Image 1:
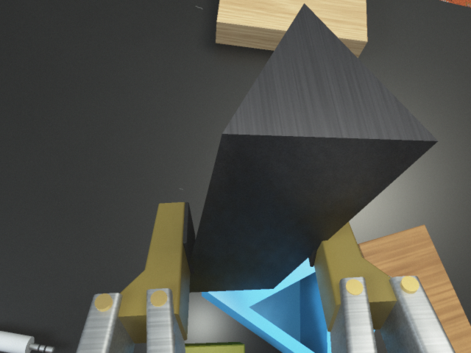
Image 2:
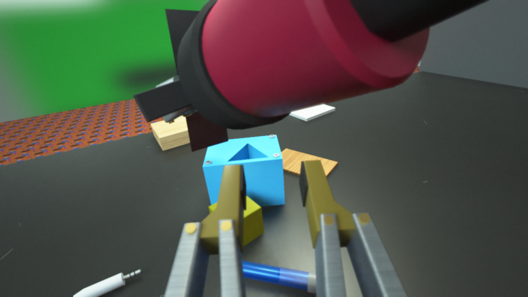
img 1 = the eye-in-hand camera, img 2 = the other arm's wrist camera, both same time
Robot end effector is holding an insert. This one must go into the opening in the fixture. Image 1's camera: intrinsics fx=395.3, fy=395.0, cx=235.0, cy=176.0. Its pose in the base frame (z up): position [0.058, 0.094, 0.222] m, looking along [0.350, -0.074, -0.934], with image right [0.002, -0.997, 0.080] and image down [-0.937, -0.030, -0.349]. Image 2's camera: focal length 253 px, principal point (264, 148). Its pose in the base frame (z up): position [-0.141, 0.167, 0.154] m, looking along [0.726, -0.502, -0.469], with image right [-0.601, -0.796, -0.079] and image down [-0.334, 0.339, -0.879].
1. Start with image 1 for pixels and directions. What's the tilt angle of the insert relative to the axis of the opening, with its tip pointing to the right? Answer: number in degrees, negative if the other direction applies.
-5
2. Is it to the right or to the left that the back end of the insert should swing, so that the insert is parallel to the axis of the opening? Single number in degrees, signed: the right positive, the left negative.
-5
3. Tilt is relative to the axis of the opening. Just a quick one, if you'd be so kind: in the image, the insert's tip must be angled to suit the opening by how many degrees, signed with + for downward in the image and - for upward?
-8°
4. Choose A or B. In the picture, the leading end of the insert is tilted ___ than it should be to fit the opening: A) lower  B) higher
A
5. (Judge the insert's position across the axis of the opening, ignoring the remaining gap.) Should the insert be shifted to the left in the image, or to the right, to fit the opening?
It should be shifted to the right.
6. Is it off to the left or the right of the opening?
left
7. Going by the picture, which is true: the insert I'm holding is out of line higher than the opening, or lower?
higher
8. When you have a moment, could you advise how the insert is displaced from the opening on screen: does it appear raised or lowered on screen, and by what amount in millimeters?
Raised, 19.0 mm
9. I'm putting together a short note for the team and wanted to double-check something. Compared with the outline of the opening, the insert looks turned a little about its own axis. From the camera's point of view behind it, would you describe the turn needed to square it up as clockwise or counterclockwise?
Clockwise
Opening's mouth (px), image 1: (300, 310)
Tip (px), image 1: (226, 264)
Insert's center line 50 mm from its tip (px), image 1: (249, 223)
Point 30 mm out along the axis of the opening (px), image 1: (317, 308)
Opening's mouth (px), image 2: (247, 153)
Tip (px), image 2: (205, 144)
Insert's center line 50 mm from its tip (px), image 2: (197, 94)
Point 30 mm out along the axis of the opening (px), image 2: (244, 127)
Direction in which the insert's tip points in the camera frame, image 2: [0.09, 0.95, 0.31]
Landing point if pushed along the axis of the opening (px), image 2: (208, 159)
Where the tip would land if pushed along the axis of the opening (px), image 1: (224, 269)
